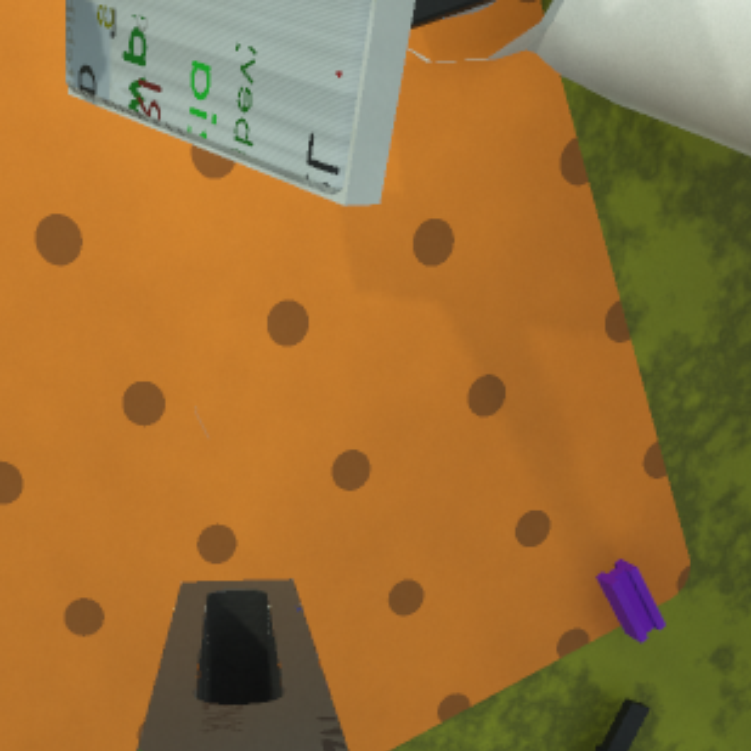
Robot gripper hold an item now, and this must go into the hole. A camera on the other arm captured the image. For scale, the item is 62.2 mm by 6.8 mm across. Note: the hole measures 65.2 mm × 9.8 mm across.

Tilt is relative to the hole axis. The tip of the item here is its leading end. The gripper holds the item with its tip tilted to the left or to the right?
The tip is tilted to the left.
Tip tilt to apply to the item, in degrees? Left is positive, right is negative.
-6.8°
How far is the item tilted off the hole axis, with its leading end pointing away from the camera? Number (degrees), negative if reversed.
20.9
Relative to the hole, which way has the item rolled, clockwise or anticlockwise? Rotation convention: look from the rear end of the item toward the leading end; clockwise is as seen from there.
Anticlockwise
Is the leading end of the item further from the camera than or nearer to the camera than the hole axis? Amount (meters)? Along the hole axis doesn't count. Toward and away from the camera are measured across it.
Further, 0.004 m
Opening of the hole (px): (238, 633)
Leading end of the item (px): (200, 140)
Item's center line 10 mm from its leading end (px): (206, 42)
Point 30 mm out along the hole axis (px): (232, 406)
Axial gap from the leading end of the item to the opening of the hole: 0.061 m
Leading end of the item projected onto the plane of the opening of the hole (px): (216, 628)
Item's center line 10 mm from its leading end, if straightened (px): (196, 45)
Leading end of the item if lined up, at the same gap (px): (224, 132)
